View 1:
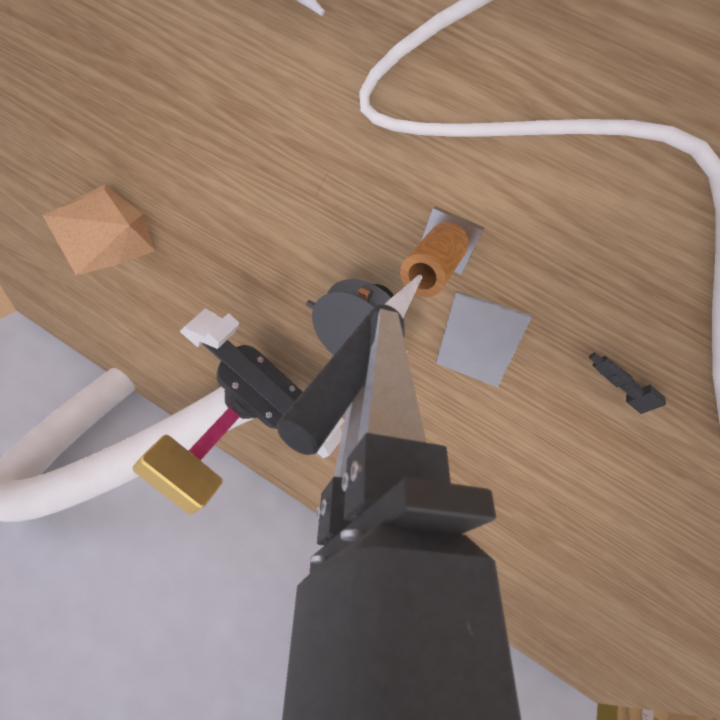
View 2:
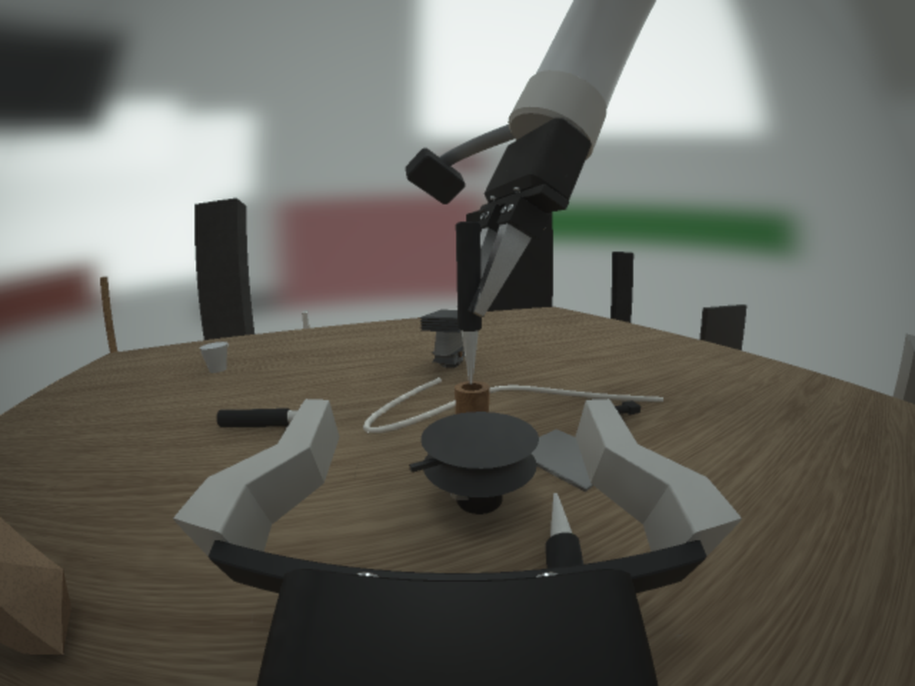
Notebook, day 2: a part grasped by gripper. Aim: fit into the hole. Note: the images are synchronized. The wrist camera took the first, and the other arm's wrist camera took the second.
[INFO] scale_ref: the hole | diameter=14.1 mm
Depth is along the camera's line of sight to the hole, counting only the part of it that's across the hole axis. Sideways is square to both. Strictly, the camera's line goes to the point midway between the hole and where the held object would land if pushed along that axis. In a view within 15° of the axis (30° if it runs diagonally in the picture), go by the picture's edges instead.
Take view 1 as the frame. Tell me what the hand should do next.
It's lined up and straight, so guide it straight in.
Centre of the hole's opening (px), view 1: (422, 276)
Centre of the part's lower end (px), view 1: (419, 277)
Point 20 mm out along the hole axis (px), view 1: (405, 298)
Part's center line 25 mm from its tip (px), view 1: (398, 305)
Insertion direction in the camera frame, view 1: [0.47, -0.62, 0.63]
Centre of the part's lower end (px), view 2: (470, 383)
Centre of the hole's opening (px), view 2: (472, 386)
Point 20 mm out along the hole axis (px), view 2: (471, 357)
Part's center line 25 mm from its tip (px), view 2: (470, 345)
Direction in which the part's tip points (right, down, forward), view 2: [0.02, 0.97, 0.23]
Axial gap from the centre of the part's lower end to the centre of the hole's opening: 0.0023 m
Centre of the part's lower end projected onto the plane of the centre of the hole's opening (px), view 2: (470, 386)
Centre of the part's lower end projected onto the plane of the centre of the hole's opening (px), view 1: (421, 274)
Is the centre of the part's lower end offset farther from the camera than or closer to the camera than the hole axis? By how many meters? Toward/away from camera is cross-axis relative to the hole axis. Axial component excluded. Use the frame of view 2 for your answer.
0.0003 m farther
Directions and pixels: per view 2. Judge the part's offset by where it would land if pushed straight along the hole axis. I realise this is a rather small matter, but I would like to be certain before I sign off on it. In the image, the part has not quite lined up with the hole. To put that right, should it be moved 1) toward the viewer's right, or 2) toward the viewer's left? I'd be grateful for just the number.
1
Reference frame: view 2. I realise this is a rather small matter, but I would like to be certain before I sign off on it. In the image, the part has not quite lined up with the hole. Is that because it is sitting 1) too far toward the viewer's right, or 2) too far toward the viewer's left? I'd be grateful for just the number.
2
